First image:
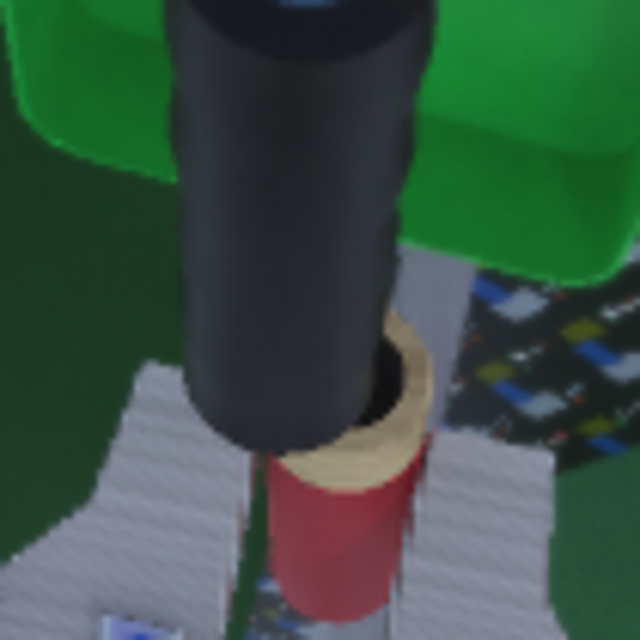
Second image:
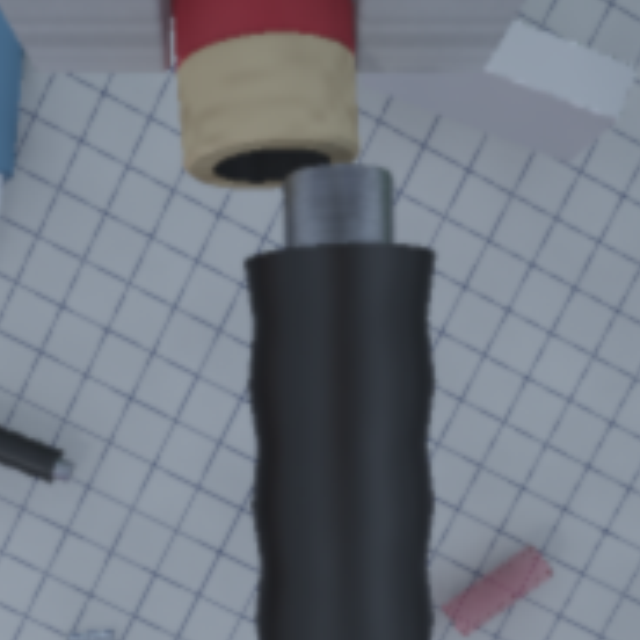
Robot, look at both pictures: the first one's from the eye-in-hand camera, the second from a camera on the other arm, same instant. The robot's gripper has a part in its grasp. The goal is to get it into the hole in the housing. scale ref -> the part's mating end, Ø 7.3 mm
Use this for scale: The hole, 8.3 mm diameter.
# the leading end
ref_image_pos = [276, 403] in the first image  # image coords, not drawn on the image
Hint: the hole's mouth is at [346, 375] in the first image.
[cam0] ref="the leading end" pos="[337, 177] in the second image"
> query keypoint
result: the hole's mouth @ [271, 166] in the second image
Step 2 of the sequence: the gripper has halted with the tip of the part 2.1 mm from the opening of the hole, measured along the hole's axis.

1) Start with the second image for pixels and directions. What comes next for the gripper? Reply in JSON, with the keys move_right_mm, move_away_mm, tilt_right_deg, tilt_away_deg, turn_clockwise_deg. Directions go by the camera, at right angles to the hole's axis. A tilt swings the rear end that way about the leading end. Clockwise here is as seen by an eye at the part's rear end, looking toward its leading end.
{"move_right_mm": -4.4, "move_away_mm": 3.8, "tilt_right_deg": 2, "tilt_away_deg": -2, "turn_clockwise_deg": 0}
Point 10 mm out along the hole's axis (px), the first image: [350, 303]
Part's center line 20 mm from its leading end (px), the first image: [286, 235]
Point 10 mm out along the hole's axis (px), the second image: [280, 314]
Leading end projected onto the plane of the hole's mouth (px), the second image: [336, 143]
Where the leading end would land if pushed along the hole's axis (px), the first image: [277, 416]

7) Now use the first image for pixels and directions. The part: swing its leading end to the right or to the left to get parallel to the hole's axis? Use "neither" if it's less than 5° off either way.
neither
